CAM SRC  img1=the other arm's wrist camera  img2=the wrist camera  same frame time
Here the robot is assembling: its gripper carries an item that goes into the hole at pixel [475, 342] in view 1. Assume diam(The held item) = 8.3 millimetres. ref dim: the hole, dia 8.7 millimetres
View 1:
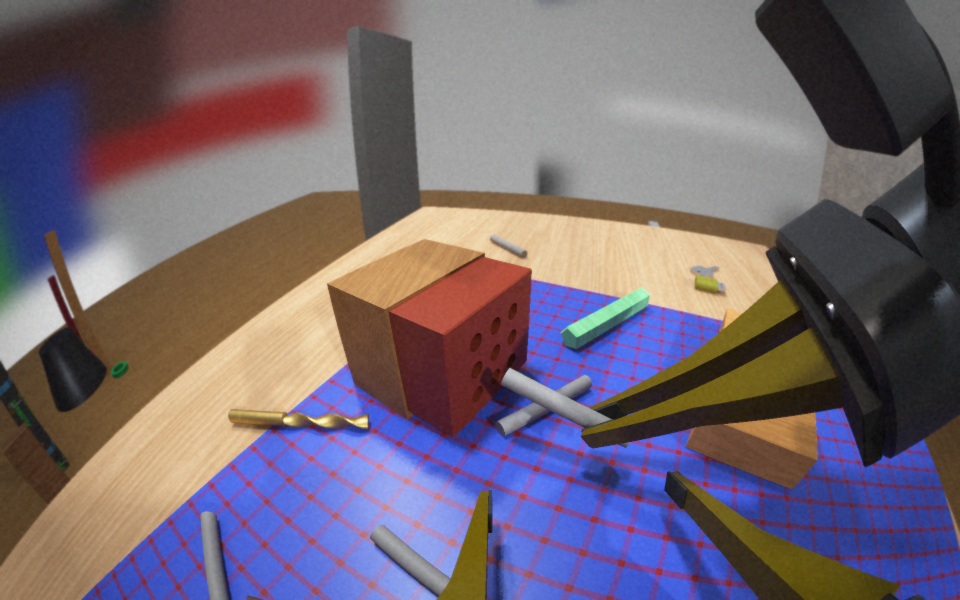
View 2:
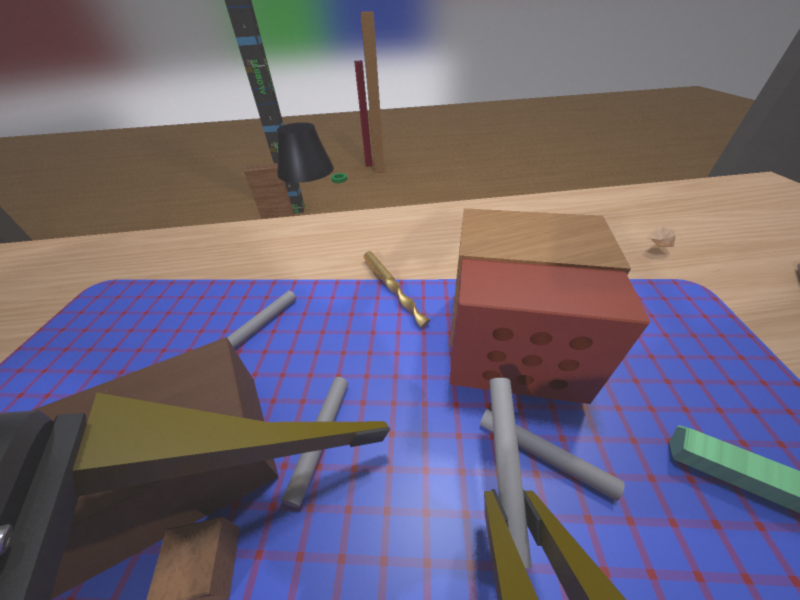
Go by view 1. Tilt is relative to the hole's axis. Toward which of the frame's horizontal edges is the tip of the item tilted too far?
Toward the top edge
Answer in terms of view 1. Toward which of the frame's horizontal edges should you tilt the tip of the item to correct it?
Toward the bottom edge
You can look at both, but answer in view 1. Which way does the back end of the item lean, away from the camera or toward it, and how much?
Away from the camera, 13 degrees.
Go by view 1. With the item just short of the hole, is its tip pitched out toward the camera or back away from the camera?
Out toward the camera
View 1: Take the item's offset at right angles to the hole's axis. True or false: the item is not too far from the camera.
False
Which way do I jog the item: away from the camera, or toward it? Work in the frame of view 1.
toward
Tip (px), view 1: [505, 376]
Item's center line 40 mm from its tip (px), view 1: [588, 419]
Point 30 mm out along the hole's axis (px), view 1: [538, 367]
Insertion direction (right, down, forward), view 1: [-0.82, -0.27, 0.51]
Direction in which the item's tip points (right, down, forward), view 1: [-0.85, -0.42, 0.32]
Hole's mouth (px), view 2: [502, 334]
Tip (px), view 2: [499, 381]
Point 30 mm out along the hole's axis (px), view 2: [506, 397]
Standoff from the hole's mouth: 15 mm
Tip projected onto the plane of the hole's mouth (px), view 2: [498, 352]
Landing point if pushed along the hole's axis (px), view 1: [477, 364]
